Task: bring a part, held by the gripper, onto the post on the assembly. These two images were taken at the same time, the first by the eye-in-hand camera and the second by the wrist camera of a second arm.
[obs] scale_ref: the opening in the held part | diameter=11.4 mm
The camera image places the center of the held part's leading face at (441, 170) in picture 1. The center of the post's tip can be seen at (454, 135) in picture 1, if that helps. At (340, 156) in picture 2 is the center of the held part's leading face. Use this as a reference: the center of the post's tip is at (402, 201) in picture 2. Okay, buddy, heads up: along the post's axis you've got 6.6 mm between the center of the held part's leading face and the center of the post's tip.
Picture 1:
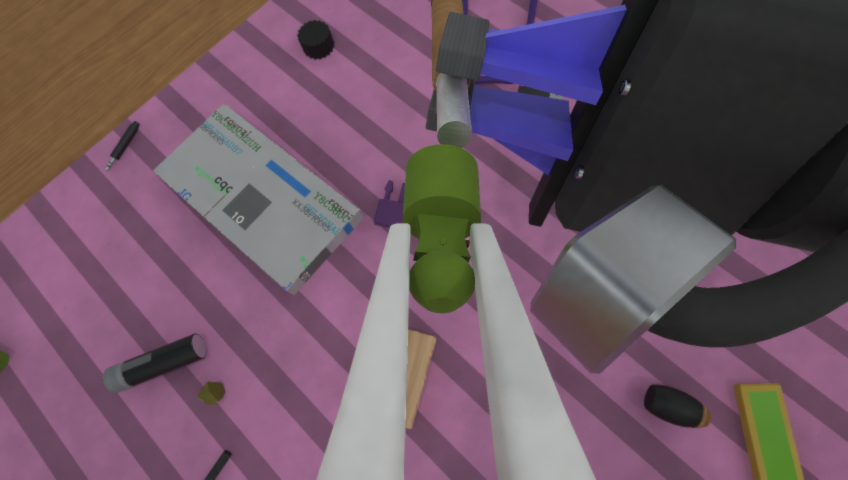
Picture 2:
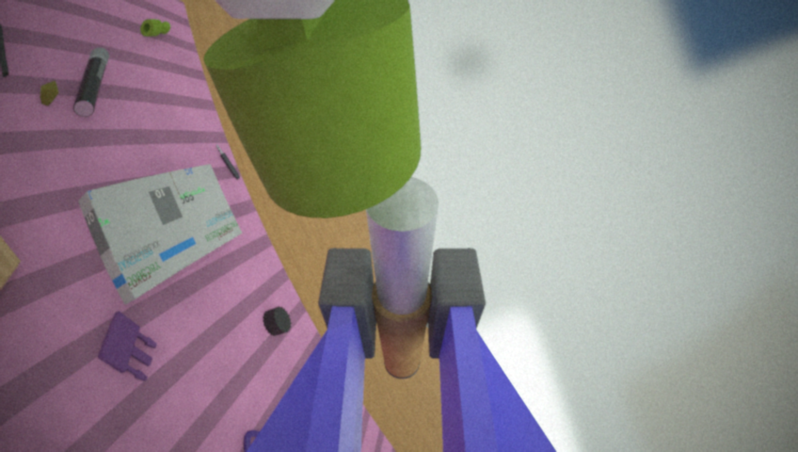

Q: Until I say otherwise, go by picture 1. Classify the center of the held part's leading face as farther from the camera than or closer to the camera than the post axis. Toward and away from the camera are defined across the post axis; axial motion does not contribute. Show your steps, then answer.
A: Picture 1: leading end at (441, 170), post at (454, 135)
Picture 2: leading end at (340, 156), post at (402, 201)
Let g be the gap along the axis, d the offset away from picture 1's camera, and s the offset to the right in picture 1
s ≈ -4.3 mm
In picture 1 it looks 10.0 mm out along the axis: 0.61 g + 0.79 d + 0.02 s = 10.0
In picture 2 it looks 6.2 mm out along the axis: 0.66 g - 0.16 d - 0.74 s = 6.2
Solving: g = 6.5 mm, d = 7.8 mm
Answer: Farther

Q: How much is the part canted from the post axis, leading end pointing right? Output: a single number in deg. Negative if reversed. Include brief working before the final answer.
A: Leading end at (441, 170)
30 mm back along its center line: (441, 251)
If it were straight, that would be at (443, 246)
The difference has a component of 2.6 px left
At about 3.74 px/mm, that's 2.6 / 3.74 = 0.7 mm
Its rear end leans asin(0.7 / 30) = 1° that way, so its leading end points right
Answer: 1

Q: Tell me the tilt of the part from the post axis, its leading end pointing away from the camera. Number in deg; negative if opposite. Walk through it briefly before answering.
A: If it were straight, the part would be seen about 42° from end-on
It's seen about 47° from end-on
Its rear end leans 47 - 42 = 5° farther from the camera, so its leading end points closer to the camera
Answer: -5

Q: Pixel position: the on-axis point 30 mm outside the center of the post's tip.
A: (458, 207)

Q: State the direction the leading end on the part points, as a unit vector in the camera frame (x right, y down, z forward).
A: [0.03, -0.82, 0.57]

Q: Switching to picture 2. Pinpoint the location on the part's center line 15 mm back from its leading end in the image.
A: (312, 56)

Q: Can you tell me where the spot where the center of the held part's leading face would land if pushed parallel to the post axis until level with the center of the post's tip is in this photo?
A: (345, 188)

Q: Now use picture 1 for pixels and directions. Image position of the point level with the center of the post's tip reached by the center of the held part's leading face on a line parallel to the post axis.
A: (441, 156)
